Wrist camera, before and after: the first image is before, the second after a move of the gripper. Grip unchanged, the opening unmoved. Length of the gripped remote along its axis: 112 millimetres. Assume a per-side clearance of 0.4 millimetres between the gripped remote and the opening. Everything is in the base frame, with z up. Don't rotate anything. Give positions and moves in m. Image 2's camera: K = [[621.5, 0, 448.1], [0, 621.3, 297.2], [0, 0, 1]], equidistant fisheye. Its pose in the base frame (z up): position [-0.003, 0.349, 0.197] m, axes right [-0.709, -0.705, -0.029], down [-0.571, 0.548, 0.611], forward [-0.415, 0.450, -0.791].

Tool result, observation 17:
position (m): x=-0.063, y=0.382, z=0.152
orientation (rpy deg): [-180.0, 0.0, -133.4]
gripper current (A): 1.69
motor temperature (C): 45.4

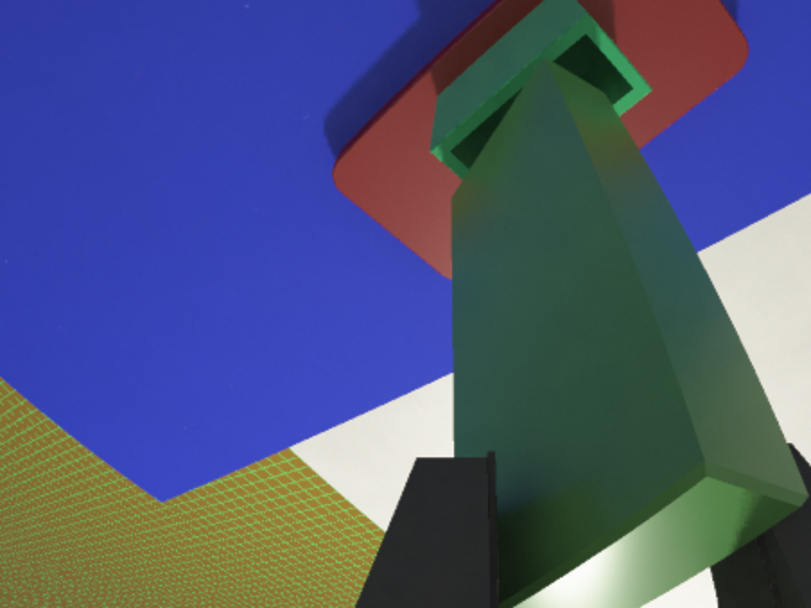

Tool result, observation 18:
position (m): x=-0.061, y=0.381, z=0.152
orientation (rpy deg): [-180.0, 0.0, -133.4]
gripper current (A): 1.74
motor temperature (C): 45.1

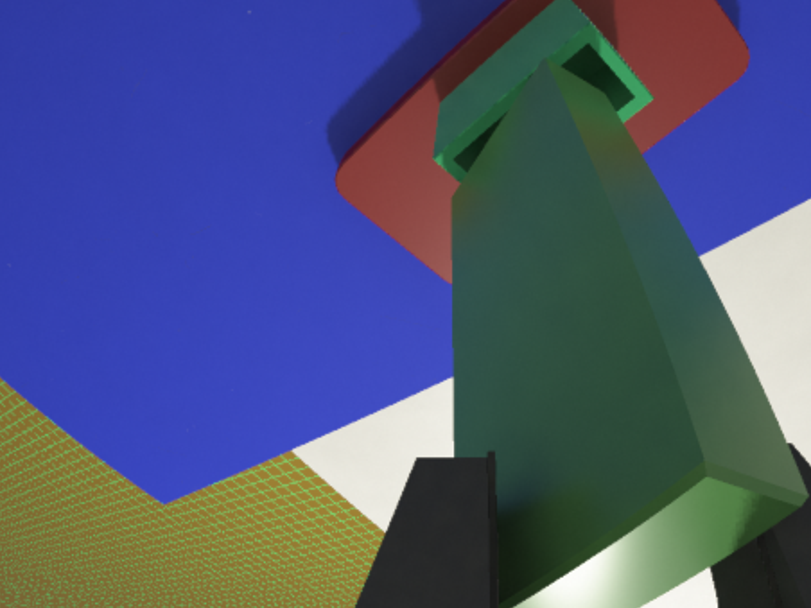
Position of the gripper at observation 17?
x=-0.063, y=0.382, z=0.152
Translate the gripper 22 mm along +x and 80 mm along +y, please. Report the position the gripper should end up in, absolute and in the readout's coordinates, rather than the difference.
x=-0.039, y=0.461, z=0.152
